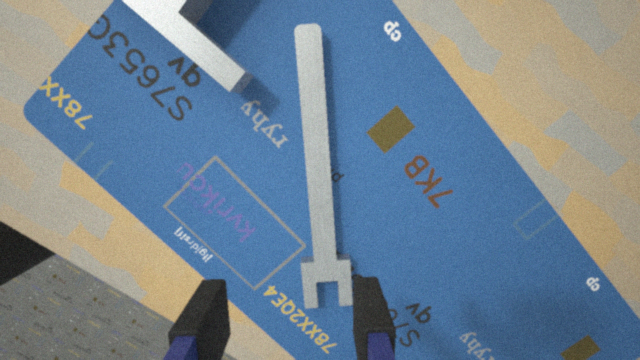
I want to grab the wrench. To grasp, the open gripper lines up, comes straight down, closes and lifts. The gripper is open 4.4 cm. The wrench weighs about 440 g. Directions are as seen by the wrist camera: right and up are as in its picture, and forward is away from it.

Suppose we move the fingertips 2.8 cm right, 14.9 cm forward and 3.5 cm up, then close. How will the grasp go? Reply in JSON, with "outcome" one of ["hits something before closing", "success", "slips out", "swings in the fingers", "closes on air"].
{"outcome": "hits something before closing"}

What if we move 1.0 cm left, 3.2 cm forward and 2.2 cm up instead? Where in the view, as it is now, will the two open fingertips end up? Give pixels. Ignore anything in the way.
[226, 230] and [323, 229]

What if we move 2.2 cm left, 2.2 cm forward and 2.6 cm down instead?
[192, 348] and [296, 346]
